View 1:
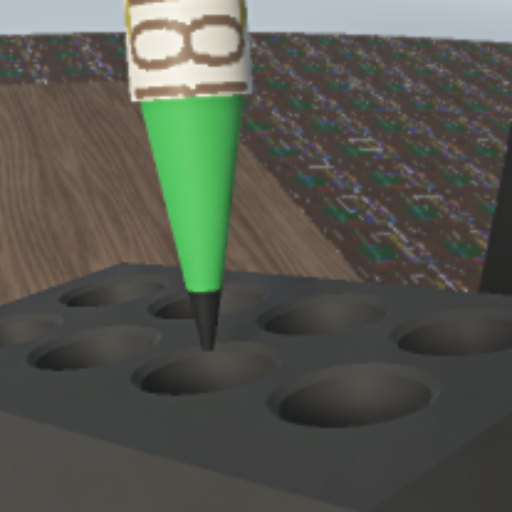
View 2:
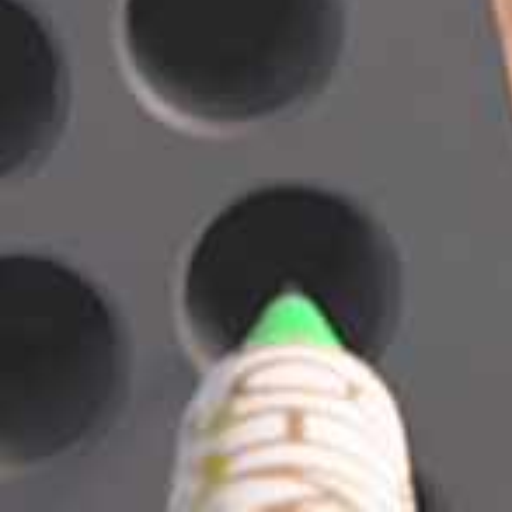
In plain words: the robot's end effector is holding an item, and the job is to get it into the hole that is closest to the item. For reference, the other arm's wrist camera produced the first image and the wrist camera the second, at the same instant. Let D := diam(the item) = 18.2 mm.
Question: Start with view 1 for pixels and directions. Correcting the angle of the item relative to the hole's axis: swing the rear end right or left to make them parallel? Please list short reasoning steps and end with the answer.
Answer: Leading end at [208, 349]
30 mm back along its center line: [196, 156]
If it were straight, that would be at [176, 159]
The difference has a component of 20.0 px right
At about 6.68 px/mm, that's 20.0 / 6.68 = 3.0 mm
Its rear end leans asin(3.0 / 30) = 6° that way, so its leading end points left
Answer: left
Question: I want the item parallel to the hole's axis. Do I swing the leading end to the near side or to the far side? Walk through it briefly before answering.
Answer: If it were straight, the item would be seen about 73° from end-on
It's seen about 76° from end-on
Its rear end leans 76 - 73 = 3° to the far side, so its leading end points to the near side
Answer: far side
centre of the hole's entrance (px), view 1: [207, 366]
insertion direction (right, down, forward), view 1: [0.18, 0.93, 0.32]
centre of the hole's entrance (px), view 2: [288, 293]
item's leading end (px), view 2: [290, 293]
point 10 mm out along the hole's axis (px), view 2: [299, 326]
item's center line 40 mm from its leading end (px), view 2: [290, 454]
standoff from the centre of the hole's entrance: 3.0 mm
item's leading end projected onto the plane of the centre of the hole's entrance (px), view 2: [287, 284]
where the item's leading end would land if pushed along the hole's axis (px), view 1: [210, 367]
